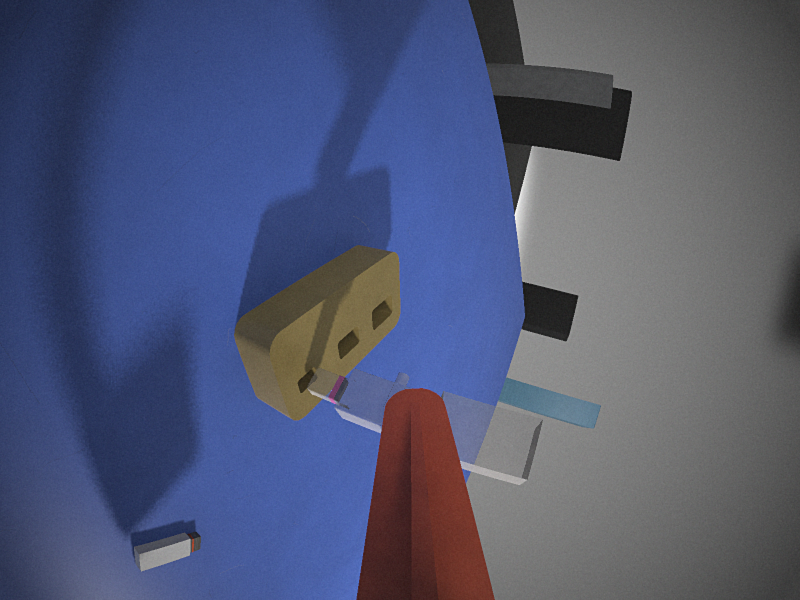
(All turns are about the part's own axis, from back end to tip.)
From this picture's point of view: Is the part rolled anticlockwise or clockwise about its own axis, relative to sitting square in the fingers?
Anticlockwise
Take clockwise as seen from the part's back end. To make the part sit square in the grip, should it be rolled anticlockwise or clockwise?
Clockwise
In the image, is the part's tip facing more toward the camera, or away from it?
Away
